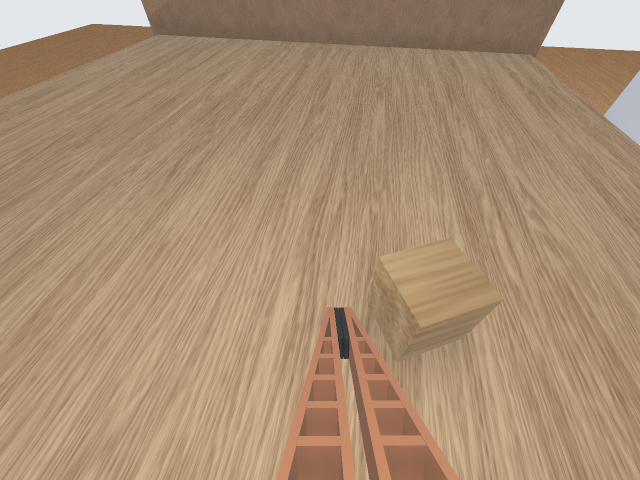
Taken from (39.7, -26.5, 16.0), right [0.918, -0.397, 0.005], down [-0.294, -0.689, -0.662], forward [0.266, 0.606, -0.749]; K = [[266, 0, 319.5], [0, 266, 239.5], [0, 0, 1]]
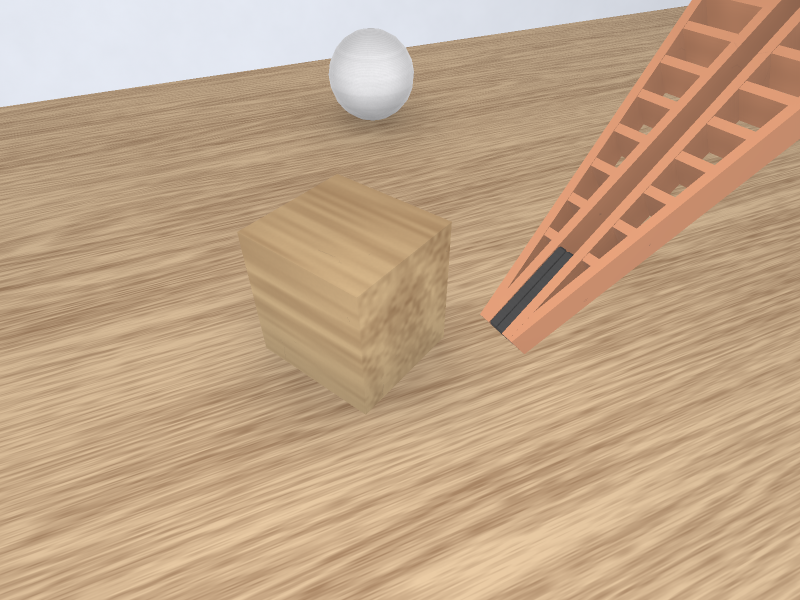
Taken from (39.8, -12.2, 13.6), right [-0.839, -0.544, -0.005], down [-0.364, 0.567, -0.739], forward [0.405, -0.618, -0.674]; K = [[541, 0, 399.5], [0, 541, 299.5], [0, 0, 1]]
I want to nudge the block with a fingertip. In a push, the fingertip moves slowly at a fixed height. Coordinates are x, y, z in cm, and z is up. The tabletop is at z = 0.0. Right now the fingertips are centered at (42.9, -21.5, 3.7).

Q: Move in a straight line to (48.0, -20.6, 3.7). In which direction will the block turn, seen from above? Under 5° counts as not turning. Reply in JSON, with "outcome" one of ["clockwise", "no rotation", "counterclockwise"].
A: {"outcome": "clockwise"}

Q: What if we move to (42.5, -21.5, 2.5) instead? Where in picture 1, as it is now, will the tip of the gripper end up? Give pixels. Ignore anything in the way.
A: (331, 329)

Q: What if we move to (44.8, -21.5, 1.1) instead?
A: (365, 324)
